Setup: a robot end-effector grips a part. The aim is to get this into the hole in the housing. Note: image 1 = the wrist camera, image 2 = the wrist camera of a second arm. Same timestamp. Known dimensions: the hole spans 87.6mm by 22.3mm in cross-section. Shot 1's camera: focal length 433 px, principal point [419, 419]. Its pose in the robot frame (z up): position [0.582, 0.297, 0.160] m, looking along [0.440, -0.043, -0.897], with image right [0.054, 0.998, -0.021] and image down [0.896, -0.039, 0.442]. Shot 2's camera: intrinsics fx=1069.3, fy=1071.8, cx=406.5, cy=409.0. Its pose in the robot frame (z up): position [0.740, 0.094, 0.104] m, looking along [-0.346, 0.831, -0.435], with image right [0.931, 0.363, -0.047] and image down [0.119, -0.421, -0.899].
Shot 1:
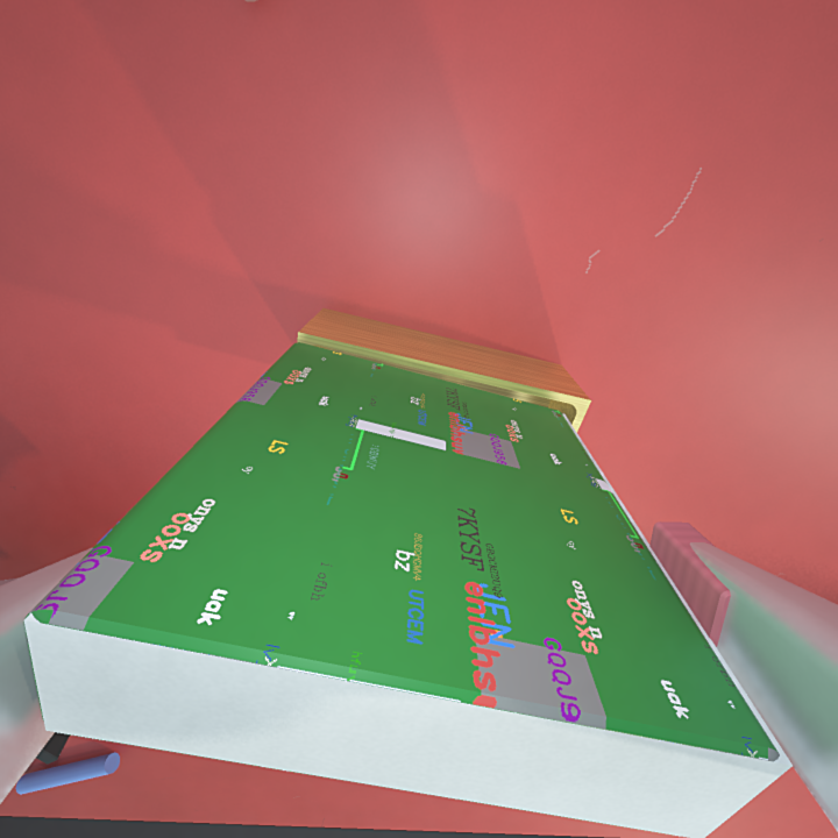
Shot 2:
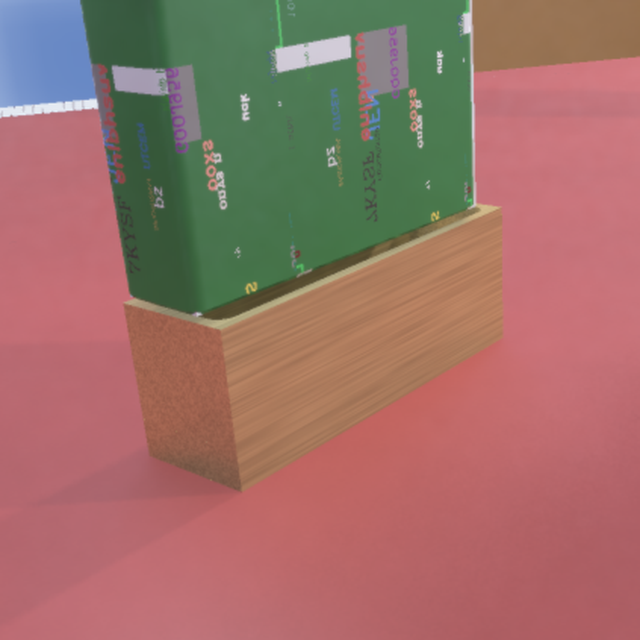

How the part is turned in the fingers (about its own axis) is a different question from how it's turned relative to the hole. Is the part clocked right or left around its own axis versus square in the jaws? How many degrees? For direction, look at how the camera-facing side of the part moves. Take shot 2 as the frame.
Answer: left, 14°

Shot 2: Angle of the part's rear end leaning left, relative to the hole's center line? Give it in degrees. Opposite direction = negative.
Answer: 0

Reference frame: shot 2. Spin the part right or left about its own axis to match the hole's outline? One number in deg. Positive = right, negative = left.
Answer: 2

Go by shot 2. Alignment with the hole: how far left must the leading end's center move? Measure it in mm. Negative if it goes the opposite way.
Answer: -2.8

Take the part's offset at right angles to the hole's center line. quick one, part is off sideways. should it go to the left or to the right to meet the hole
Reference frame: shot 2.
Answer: to the right

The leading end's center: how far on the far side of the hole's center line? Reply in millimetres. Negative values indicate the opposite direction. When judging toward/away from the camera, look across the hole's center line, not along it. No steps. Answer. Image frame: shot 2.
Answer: -3.5

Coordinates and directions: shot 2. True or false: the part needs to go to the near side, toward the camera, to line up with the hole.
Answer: False
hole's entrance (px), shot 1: [437, 406]
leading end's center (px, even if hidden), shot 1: [423, 407]
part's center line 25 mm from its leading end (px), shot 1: [422, 446]
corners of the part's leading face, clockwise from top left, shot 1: [293, 342], [563, 413], [539, 464], [284, 401]
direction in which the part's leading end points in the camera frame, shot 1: [0.02, -0.44, 0.90]
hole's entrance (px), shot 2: [332, 250]
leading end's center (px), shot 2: [319, 247]
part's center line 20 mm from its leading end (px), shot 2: [311, 153]
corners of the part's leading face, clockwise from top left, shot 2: [127, 297], [410, 196], [475, 206], [194, 317]
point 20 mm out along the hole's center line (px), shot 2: [325, 158]
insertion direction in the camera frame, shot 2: [0.05, 0.90, 0.44]
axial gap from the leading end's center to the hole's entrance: 1.9 mm
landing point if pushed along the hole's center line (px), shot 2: [319, 255]
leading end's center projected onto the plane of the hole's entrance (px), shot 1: [423, 404]

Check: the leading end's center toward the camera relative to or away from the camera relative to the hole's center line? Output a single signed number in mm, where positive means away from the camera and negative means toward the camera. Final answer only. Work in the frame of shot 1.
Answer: -0.8
